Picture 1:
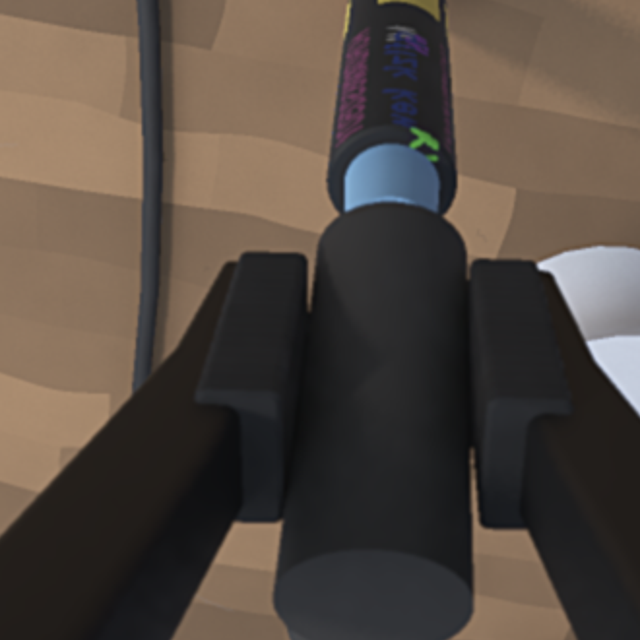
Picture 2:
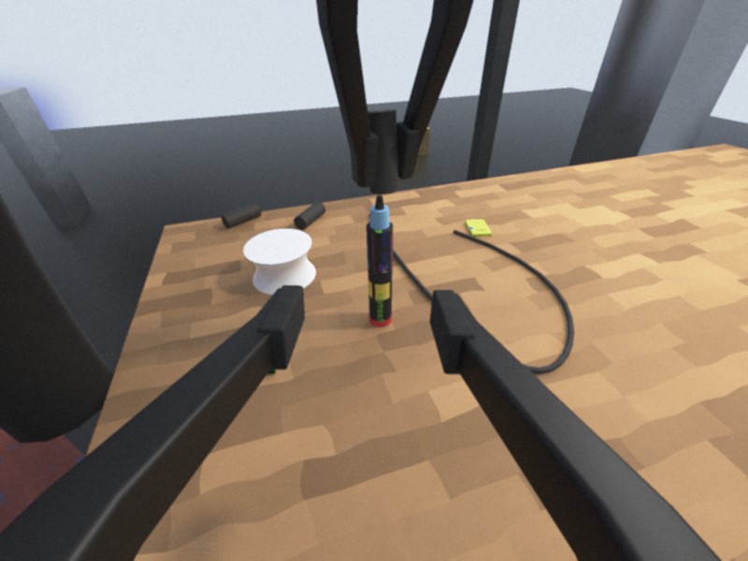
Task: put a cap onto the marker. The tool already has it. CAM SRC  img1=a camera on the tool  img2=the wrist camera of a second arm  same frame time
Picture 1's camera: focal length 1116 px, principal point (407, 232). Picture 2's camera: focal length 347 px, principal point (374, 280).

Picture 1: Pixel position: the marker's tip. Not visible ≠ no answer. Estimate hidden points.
(389, 273)
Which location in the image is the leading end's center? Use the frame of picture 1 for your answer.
(392, 256)
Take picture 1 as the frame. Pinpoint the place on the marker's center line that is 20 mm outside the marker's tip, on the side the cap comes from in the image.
(386, 373)
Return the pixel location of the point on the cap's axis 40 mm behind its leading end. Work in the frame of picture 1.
(376, 539)
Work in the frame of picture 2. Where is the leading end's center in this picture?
(384, 190)
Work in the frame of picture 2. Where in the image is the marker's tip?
(379, 196)
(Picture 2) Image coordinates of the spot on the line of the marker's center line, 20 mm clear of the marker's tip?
(379, 167)
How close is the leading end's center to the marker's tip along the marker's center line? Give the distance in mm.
6.8 mm
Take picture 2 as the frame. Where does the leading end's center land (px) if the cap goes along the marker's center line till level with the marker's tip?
(384, 200)
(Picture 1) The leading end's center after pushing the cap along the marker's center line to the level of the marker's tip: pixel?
(392, 226)
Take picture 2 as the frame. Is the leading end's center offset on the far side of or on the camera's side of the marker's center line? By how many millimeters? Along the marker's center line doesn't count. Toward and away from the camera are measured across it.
camera's side, 6.7 mm
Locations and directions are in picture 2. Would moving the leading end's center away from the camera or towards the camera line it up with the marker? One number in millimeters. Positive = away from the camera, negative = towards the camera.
6.7
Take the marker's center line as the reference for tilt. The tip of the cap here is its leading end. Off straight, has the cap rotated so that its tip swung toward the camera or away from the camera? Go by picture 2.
Toward the camera
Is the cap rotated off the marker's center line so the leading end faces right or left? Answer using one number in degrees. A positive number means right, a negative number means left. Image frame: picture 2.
3
